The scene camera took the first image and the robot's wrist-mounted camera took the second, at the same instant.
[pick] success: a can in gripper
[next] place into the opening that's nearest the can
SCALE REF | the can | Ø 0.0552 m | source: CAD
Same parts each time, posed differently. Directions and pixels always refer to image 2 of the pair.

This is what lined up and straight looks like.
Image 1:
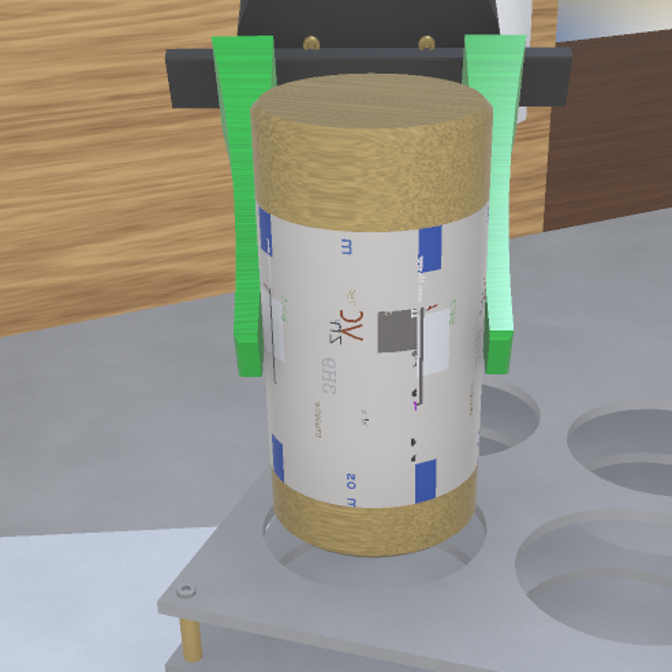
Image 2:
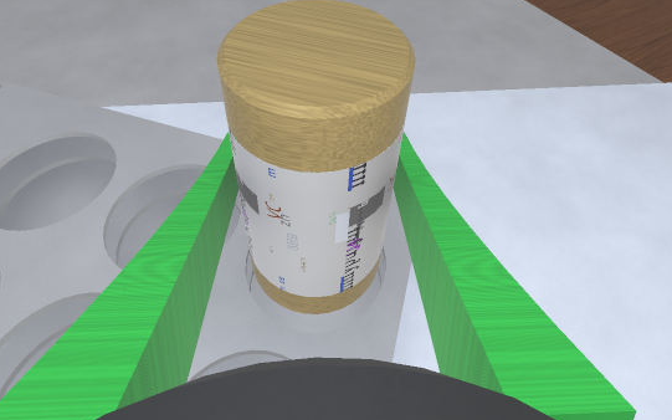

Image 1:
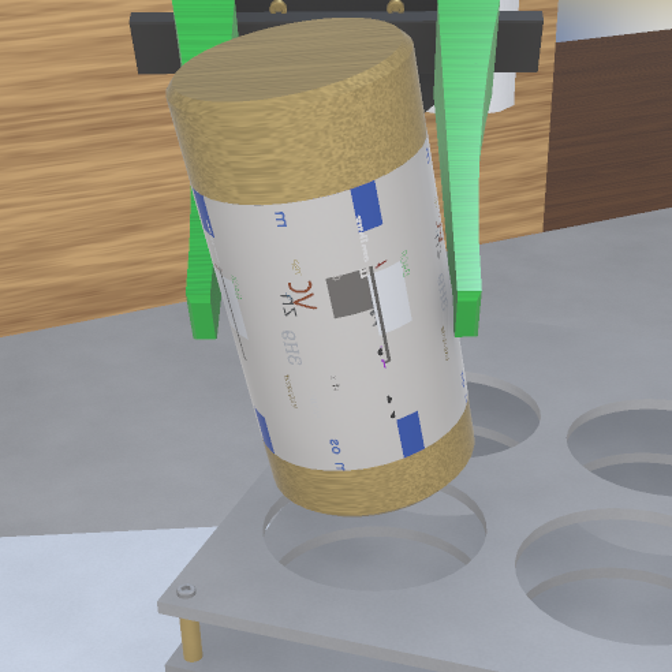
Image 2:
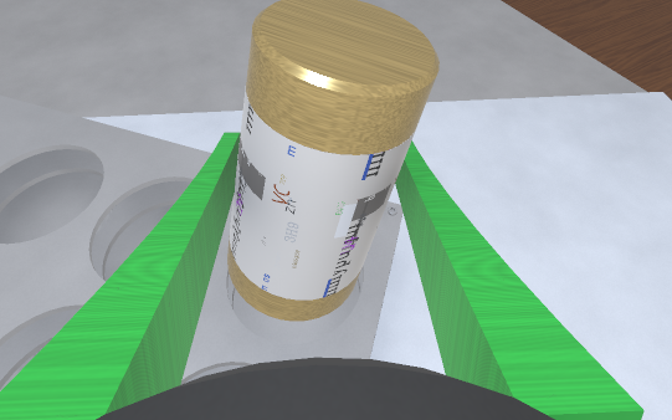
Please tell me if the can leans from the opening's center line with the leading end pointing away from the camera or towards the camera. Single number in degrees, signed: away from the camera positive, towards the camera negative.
-4

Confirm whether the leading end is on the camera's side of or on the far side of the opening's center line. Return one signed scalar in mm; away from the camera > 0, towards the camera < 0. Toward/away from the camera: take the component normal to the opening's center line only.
-4.3

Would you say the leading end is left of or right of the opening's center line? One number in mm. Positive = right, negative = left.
-0.4

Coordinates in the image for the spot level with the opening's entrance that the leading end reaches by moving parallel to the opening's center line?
(295, 280)

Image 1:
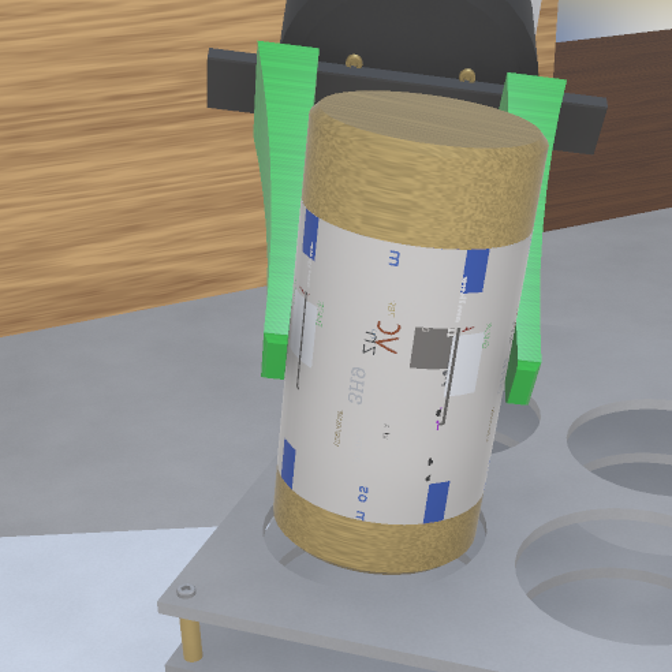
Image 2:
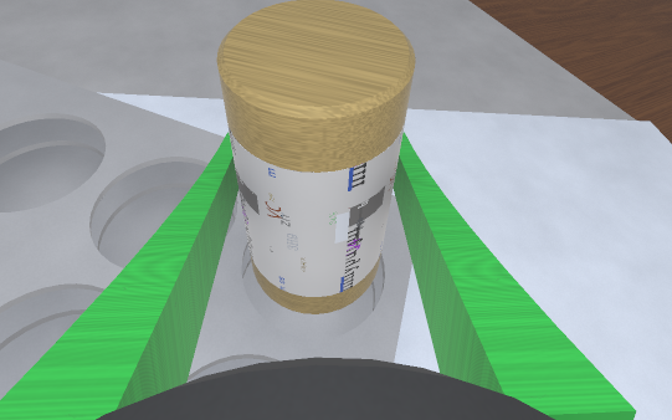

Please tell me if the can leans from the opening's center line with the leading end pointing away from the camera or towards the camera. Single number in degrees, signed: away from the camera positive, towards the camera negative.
3

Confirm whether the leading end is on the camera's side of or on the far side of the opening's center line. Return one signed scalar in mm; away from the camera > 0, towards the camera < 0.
3.9

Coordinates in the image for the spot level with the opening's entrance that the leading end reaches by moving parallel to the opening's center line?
(315, 254)

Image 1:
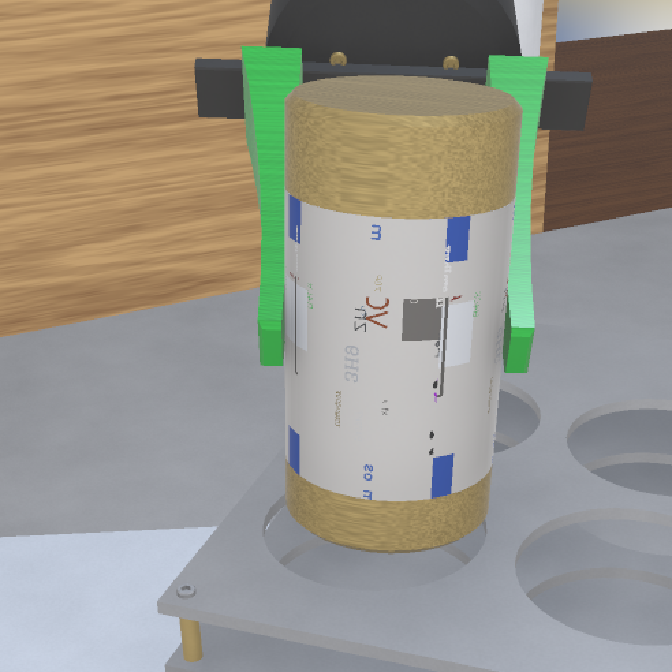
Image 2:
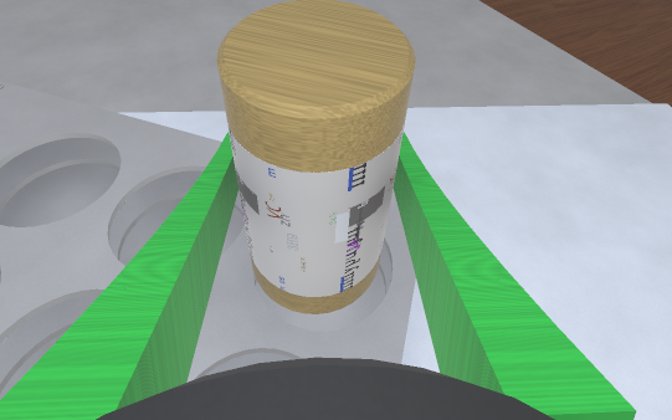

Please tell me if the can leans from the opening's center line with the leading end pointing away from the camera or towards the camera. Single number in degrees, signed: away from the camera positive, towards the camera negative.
4

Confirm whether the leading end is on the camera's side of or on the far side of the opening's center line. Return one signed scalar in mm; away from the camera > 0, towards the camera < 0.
-0.1

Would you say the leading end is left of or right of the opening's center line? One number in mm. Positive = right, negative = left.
-3.4

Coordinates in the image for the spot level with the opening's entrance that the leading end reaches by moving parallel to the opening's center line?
(315, 258)
